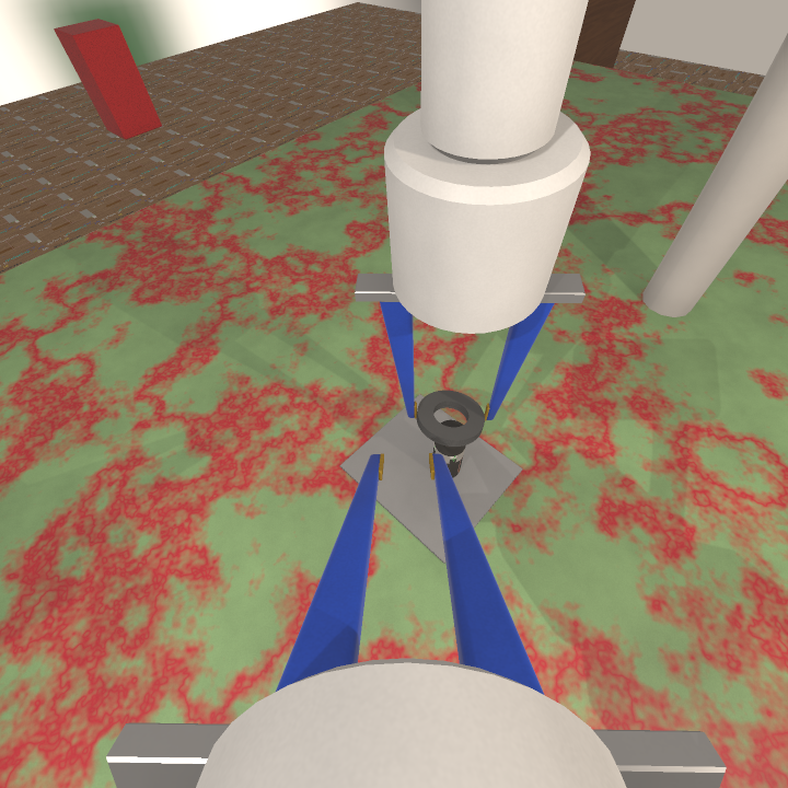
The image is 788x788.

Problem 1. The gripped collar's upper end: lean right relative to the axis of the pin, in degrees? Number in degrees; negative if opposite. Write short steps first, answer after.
Leading end at [449, 420]
10 mm back along its center line: [451, 410]
If it were straight, that would be at [450, 412]
The difference has a component of 0.8 px right
At about 1.49 px/mm, that's 0.8 / 1.49 = 0.5 mm
Its upper end leans asin(0.5 / 10) = 3° that way, so its leading end points left
So: 3
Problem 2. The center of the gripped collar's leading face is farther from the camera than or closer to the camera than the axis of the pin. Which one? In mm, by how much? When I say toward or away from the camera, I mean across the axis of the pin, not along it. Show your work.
Leading end at [449, 420], pin at [451, 433]
Gap along the axis ≈ 15.0 mm
Pushed straight on, it lands at [447, 431]
Its miss has a component of 1.2 px farther from the camera
Scale that way ≈ 1.18 px/mm
Offset = 1.2 / 1.18 = 1.0 mm
So: 1.0 mm farther
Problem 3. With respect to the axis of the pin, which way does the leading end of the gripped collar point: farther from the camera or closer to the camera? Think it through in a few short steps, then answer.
If it were straight, the gripped collar would be seen about 33° from end-on
It's seen about 43° from end-on
Its upper end leans 43 - 33 = 10° farther from the camera, so its leading end points closer to the camera
So: closer
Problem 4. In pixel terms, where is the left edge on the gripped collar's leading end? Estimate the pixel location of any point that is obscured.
[417, 413]
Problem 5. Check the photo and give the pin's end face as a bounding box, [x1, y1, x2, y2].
[435, 419, 468, 448]
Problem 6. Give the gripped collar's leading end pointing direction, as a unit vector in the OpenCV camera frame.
[-0.07, 0.71, 0.70]
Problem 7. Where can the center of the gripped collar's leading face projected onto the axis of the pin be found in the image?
[453, 422]
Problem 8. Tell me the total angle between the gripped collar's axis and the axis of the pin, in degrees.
11
